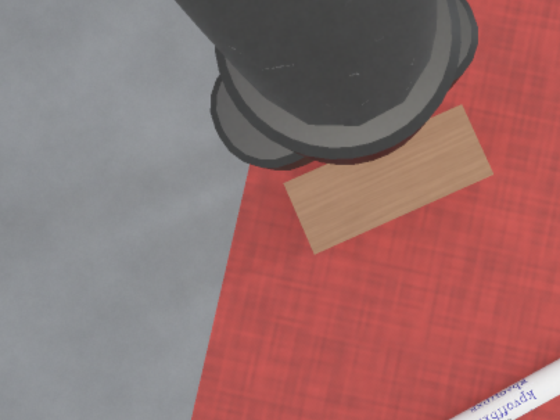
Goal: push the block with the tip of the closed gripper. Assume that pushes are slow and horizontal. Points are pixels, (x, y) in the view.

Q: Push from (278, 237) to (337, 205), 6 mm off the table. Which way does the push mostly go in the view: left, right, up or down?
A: right

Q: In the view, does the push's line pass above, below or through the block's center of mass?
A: Through it

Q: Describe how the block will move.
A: It slides along with almost no turn.
